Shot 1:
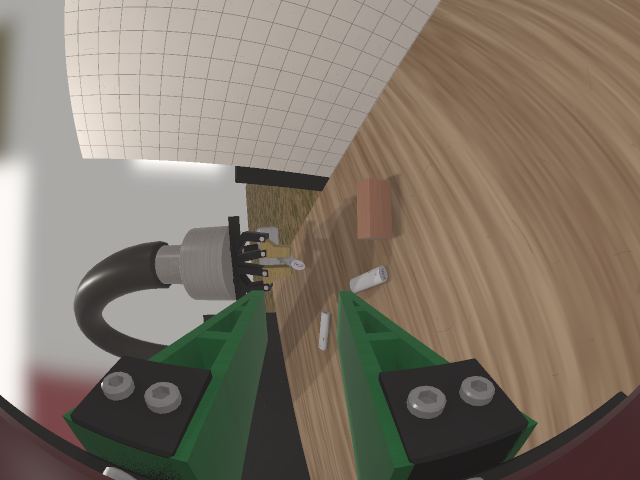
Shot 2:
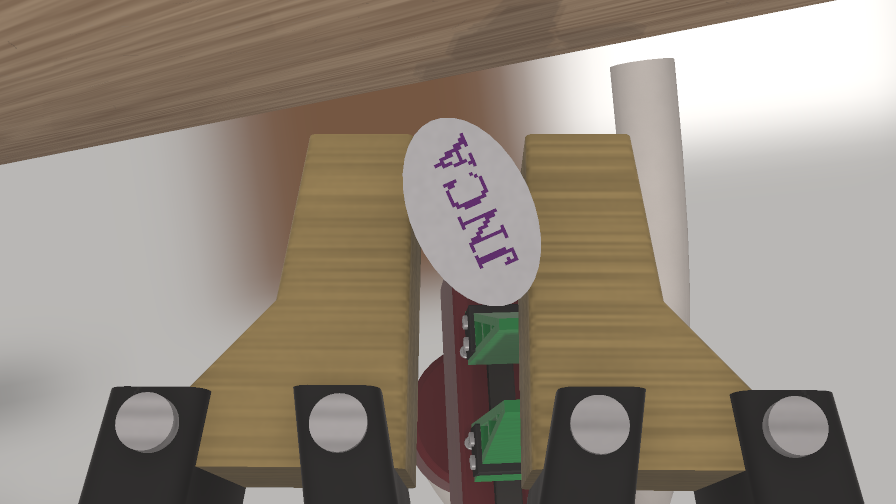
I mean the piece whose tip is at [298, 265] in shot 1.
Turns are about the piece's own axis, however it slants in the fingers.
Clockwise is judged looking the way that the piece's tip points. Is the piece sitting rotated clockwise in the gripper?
No
